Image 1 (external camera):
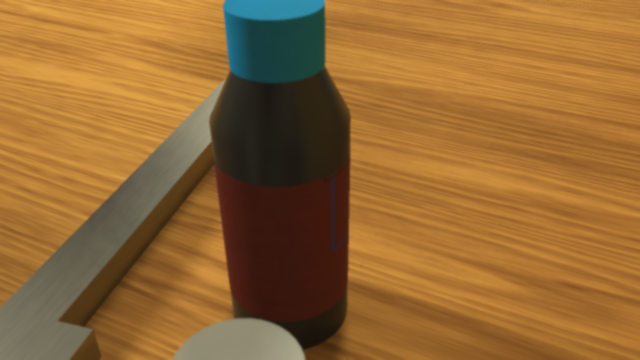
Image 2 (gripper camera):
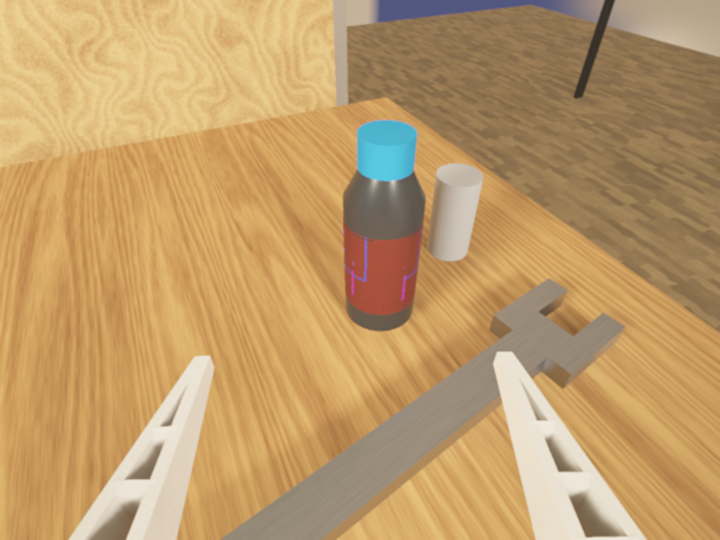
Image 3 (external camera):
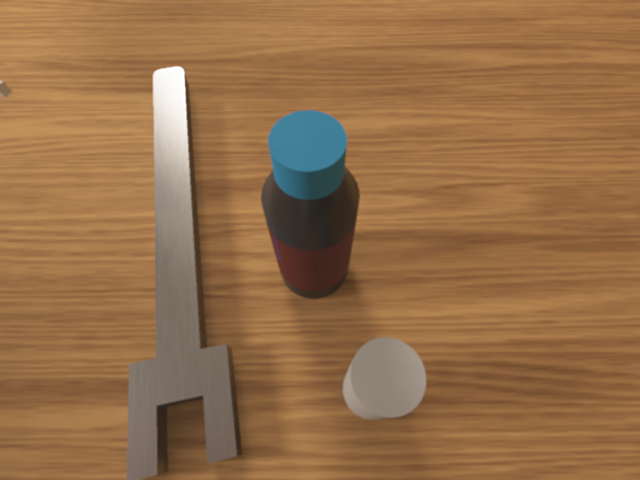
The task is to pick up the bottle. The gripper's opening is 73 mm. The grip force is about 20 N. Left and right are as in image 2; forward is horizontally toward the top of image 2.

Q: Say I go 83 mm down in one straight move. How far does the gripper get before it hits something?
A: All the way
